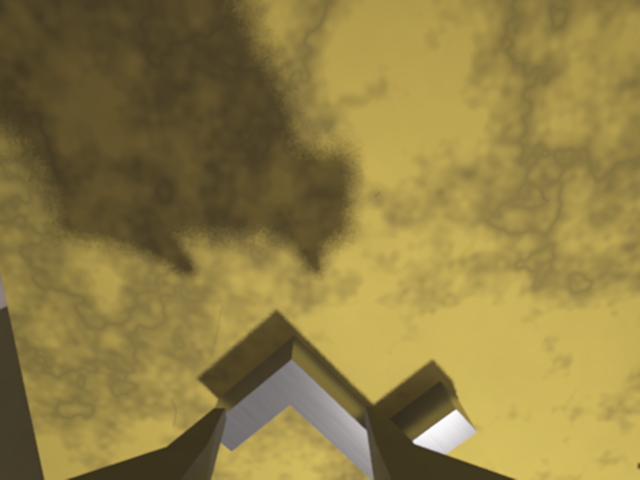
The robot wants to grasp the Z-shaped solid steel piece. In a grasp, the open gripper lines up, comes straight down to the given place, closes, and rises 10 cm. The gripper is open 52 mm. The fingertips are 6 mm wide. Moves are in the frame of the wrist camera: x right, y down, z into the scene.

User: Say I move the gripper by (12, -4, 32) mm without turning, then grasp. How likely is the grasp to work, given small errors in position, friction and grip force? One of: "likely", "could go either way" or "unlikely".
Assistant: unlikely

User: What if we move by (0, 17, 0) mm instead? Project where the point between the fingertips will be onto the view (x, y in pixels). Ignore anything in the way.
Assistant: (296, 457)

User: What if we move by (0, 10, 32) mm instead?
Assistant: (300, 400)

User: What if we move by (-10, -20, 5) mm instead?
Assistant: (271, 355)

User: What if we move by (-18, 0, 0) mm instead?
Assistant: (247, 412)

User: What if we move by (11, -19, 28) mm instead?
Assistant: (324, 339)
